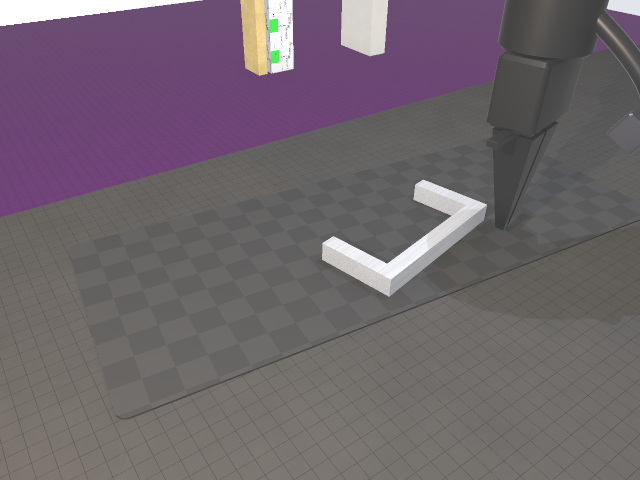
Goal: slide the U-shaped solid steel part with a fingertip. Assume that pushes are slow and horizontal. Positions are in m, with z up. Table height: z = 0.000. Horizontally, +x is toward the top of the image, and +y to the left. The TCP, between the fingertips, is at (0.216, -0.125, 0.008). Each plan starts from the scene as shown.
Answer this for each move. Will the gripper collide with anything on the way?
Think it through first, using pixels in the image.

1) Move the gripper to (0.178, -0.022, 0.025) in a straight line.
Path of the gripper's tip: (502, 226) to (401, 234)
Height above the table: 0.008 m to 0.025 m
After 0.043 m, a finger hits the U-shaped solid steel part at (465, 221).
Answer: Yes.

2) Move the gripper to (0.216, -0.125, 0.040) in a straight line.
Path of the gripper's tip: (502, 226) to (508, 197)
Height above the table: 0.008 m to 0.040 m
Nothing is in the way.
Answer: No.

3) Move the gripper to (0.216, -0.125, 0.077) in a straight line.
Path of the gripper's tip: (502, 226) to (517, 162)
Height above the table: 0.008 m to 0.077 m
Nothing is in the way.
Answer: No.

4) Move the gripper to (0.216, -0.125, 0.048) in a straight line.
Path of the gripper's tip: (502, 226) to (510, 190)
Height above the table: 0.008 m to 0.048 m
Nothing is in the way.
Answer: No.
